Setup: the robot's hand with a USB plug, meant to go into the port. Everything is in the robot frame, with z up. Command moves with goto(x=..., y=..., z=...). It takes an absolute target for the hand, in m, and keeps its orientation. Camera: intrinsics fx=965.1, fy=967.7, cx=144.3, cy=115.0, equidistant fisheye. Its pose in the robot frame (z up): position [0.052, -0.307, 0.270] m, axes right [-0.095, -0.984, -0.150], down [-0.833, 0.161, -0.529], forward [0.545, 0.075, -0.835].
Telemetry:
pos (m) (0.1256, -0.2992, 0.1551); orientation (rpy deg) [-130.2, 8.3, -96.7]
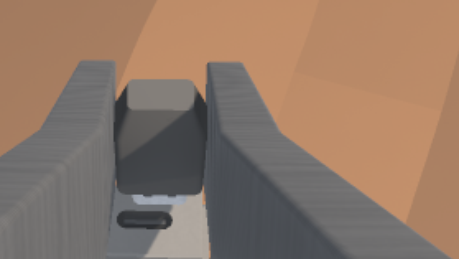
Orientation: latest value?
[-130.2, 8.3, -96.7]

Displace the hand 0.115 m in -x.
goto(x=0.0106, y=-0.2992, z=0.1551)

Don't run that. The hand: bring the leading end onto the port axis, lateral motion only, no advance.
goto(x=0.1260, y=-0.2969, z=0.1554)
